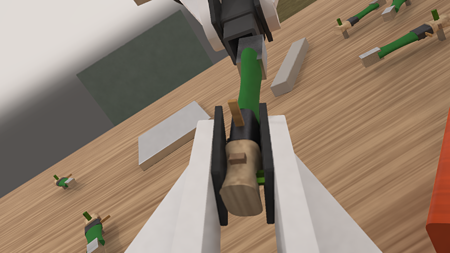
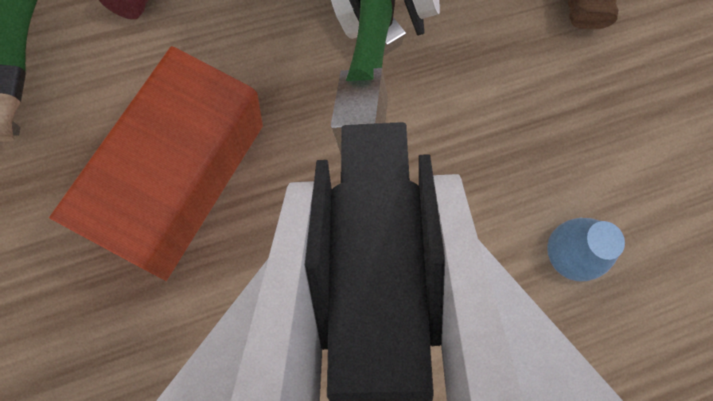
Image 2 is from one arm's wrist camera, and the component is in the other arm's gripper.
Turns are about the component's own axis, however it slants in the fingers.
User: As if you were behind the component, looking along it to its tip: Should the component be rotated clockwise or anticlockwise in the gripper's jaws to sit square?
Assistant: Clockwise

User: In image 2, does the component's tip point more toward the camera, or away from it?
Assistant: Toward

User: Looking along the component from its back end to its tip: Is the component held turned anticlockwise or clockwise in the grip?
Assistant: Anticlockwise
